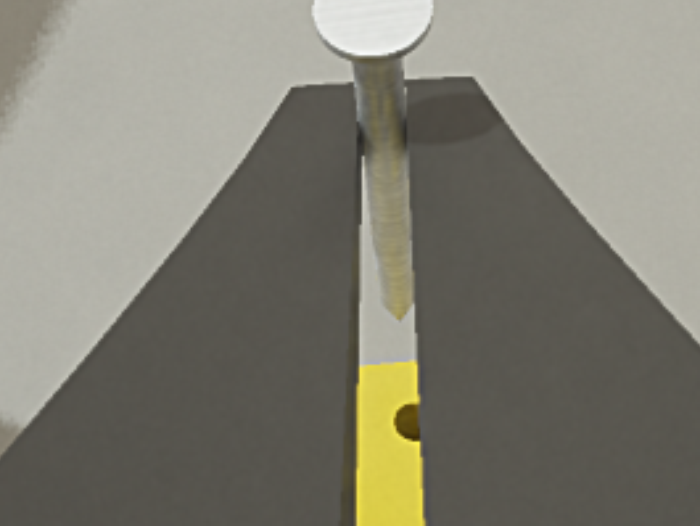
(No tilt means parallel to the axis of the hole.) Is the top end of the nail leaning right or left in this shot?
Left.
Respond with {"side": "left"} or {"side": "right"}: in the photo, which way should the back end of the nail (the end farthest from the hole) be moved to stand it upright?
{"side": "right"}
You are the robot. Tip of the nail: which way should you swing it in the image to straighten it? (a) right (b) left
b
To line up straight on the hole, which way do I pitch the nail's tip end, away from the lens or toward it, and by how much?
Toward the lens, 5.7°
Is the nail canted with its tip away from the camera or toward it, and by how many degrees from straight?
Tip away from the camera, 5.7°
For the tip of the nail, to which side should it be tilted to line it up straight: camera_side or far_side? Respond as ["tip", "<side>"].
["tip", "camera_side"]
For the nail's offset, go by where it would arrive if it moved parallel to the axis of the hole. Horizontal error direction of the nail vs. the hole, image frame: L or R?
L
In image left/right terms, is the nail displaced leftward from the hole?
Yes
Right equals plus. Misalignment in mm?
-3 mm
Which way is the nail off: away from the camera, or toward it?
away
